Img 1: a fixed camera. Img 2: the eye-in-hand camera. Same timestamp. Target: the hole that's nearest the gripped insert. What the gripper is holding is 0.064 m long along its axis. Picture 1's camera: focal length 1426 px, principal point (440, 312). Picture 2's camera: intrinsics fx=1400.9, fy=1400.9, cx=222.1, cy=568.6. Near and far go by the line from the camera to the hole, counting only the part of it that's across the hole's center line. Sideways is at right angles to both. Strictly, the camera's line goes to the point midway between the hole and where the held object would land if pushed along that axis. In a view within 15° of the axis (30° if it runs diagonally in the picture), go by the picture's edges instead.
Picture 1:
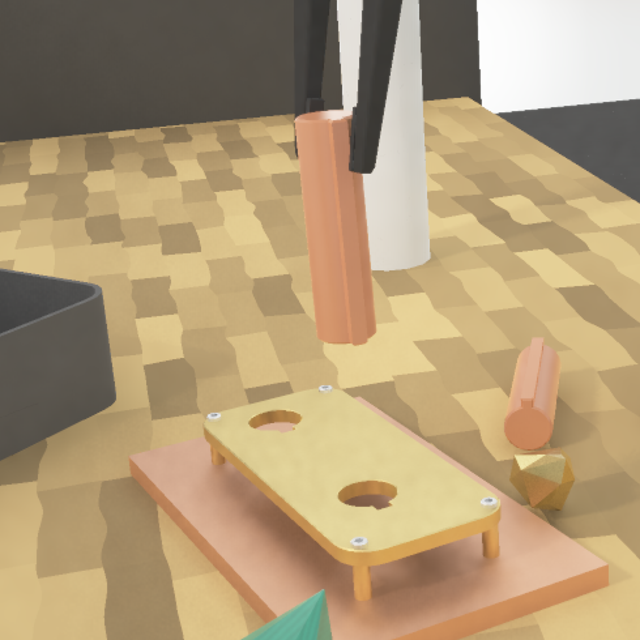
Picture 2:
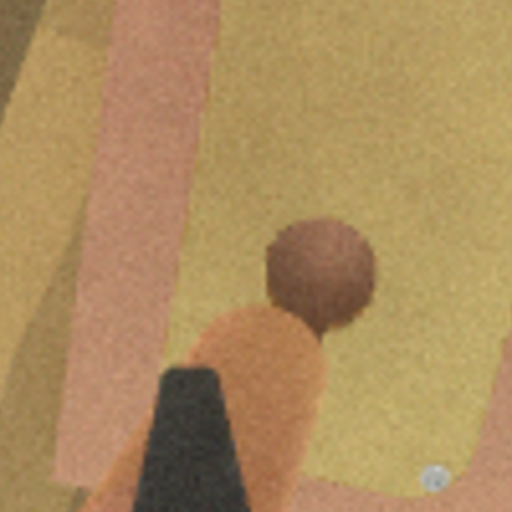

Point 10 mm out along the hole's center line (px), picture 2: (312, 293)
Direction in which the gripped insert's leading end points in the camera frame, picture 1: [0.07, 0.96, 0.29]
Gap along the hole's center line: 51 mm
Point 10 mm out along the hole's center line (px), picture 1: (365, 462)
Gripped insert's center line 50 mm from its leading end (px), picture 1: (330, 166)
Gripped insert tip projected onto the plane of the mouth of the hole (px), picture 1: (359, 494)
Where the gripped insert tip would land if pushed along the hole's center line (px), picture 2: (304, 270)
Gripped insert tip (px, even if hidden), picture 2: (258, 372)
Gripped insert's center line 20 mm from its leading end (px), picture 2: (235, 421)
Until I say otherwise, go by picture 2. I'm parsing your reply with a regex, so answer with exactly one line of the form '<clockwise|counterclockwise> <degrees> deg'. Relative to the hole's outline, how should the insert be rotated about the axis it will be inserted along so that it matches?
counterclockwise 6 deg
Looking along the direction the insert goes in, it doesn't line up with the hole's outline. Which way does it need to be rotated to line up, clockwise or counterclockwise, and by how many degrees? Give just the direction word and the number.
counterclockwise 6
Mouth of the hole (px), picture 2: (319, 276)
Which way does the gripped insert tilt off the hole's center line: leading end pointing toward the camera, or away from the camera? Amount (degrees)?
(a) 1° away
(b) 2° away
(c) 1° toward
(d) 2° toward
b
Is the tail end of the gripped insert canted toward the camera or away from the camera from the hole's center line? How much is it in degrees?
Toward, 2°
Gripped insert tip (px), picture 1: (347, 335)
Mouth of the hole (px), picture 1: (367, 492)
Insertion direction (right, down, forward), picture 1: [0.05, 0.95, 0.32]
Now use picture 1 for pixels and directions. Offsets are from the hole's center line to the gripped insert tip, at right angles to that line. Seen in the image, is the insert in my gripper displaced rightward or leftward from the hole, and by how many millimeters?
Leftward, 2 mm
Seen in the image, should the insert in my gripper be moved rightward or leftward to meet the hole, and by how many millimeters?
Rightward, 2 mm
